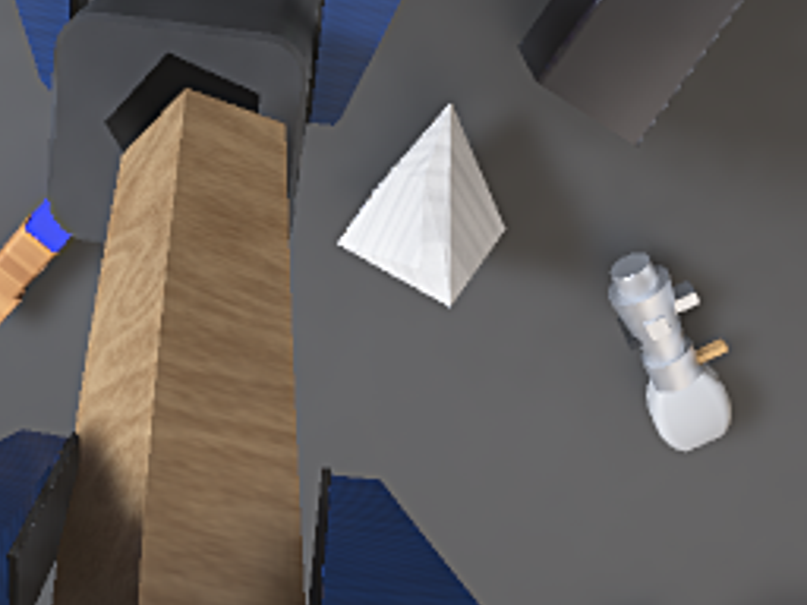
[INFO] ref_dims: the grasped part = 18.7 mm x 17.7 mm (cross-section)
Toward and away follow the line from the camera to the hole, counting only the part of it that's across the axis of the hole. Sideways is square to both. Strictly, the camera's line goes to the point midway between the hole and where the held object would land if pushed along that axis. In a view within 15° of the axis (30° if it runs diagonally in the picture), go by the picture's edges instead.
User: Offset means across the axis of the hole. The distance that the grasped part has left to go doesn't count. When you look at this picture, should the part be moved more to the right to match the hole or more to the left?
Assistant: left

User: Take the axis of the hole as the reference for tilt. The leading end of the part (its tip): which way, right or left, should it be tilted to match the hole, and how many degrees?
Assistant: Right, 9°

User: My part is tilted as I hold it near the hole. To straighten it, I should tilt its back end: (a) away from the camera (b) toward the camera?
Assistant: b
